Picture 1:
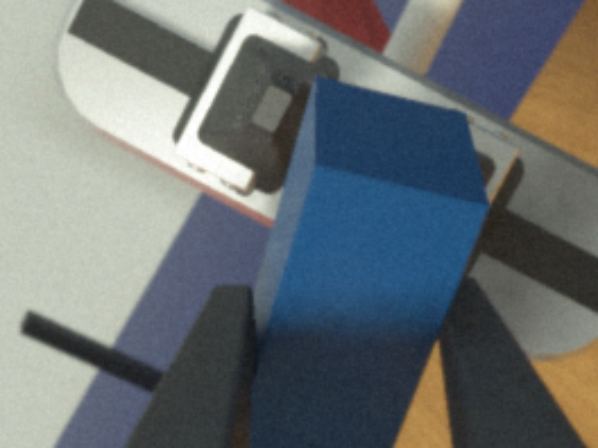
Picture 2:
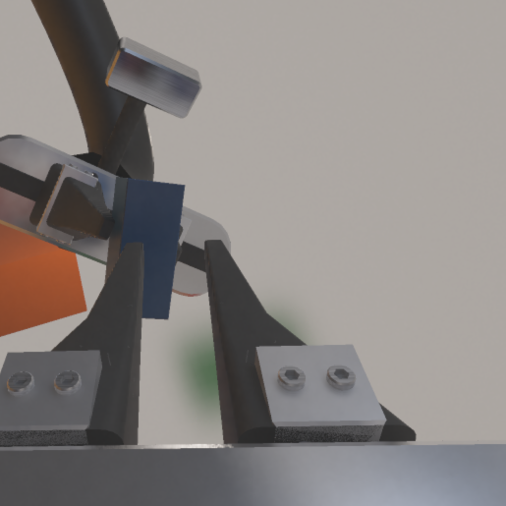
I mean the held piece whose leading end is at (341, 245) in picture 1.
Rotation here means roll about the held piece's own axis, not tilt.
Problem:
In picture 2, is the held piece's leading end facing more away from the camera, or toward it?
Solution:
Toward

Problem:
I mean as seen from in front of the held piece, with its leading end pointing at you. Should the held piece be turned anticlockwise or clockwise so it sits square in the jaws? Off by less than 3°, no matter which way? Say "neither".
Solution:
Clockwise
